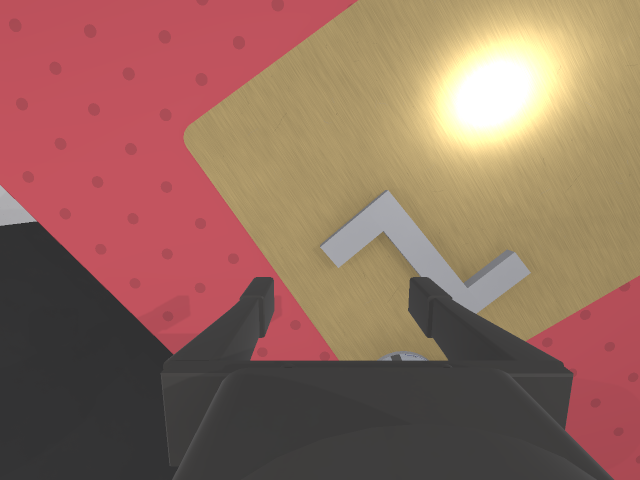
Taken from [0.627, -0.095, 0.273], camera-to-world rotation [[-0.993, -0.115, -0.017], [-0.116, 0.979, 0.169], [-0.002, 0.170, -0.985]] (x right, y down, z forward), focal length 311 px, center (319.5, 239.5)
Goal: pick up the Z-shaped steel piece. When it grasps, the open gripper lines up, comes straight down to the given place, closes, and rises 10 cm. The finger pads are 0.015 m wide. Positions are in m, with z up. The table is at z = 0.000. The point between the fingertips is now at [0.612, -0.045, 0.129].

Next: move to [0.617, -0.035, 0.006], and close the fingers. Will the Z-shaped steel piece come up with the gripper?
No
